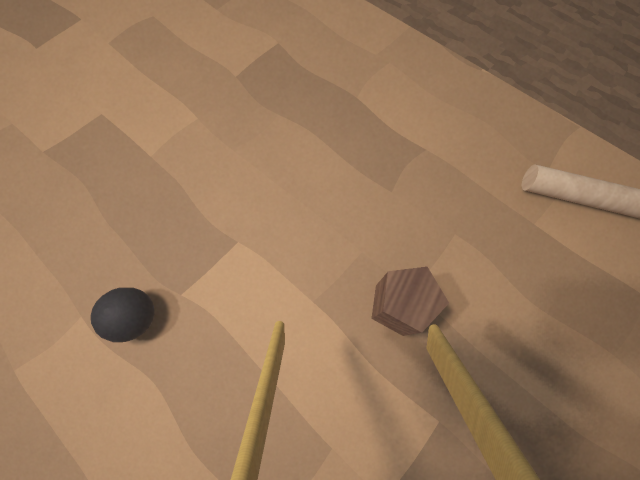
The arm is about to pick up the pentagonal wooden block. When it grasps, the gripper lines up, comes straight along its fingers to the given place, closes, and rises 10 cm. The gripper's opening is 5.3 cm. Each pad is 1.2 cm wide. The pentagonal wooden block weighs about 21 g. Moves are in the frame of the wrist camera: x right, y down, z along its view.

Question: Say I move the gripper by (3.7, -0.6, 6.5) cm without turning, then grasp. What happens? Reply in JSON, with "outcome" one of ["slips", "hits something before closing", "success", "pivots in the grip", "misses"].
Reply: {"outcome": "success"}
